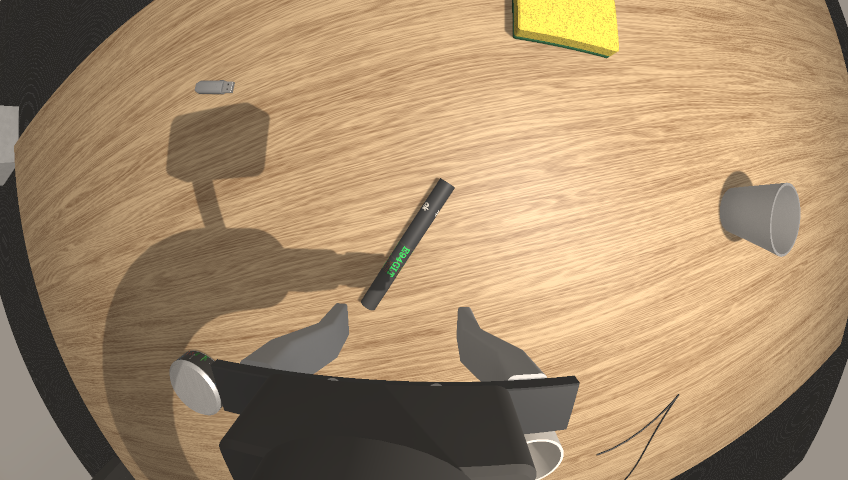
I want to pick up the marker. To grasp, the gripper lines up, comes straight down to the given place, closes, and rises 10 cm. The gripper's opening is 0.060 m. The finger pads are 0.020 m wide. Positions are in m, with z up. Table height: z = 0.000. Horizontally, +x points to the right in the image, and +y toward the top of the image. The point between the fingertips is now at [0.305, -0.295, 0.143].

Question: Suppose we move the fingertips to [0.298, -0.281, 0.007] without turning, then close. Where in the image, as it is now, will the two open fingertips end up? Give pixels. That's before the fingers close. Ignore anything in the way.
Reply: [374, 246] and [438, 247]

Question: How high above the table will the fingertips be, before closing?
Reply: 0.007 m

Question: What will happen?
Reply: It's held firmly, and lifts cleanly.

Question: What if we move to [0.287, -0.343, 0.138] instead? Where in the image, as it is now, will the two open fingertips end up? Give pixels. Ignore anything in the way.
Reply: [329, 384] and [424, 390]

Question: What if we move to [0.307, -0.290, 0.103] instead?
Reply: [364, 288] and [455, 290]

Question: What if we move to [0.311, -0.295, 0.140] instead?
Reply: [360, 318] and [468, 321]

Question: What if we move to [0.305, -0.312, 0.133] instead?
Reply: [354, 338] and [455, 341]
